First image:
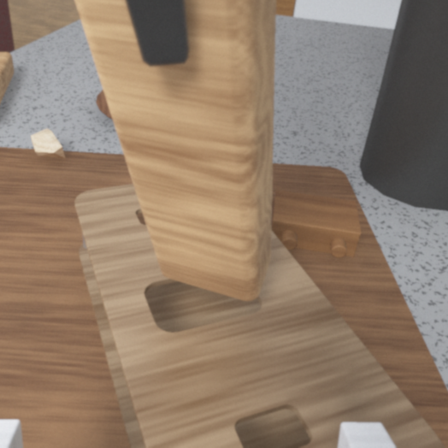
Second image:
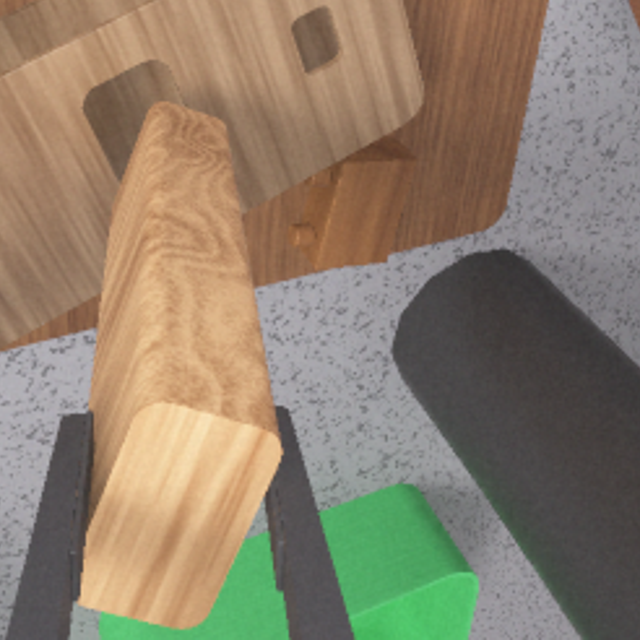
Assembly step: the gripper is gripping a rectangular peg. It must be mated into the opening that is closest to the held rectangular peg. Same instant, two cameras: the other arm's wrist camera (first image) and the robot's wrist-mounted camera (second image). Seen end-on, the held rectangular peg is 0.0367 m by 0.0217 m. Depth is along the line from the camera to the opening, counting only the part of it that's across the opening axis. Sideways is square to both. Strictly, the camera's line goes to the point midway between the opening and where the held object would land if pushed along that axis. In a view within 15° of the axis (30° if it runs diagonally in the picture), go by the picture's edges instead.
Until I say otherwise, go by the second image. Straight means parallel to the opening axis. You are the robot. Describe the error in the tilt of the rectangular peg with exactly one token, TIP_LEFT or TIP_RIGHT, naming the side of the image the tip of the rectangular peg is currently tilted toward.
TIP_RIGHT
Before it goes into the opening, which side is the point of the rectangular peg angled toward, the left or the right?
It's angled toward the right.
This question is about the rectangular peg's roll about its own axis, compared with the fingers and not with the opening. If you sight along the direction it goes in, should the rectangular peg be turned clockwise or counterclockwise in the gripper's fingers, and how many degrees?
Counterclockwise, 21 degrees
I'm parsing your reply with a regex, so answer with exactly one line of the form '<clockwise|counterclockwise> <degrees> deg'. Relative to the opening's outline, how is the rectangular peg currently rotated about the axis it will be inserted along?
clockwise 42 deg
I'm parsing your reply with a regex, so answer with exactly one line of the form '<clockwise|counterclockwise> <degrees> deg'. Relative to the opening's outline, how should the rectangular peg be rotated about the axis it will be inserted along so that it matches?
counterclockwise 42 deg
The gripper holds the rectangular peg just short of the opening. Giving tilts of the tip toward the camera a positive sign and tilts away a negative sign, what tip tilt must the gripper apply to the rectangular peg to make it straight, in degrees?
+17°
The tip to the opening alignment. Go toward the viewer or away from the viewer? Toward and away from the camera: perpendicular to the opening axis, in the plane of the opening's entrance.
toward
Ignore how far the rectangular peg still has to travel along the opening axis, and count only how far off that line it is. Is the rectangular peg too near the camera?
No
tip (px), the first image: (215, 263)
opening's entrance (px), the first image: (202, 297)
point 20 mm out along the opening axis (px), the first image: (206, 255)
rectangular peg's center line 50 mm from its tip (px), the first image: (201, 171)
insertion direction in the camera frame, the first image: [-0.05, 0.84, 0.54]
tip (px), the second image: (168, 170)
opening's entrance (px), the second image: (146, 130)
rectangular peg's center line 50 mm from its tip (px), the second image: (170, 272)
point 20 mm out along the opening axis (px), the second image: (169, 169)
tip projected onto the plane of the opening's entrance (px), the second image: (150, 140)
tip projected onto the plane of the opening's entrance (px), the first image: (212, 295)
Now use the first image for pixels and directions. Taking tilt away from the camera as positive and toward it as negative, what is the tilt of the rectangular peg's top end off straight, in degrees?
-19°
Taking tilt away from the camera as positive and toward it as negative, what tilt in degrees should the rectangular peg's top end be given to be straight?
+19°
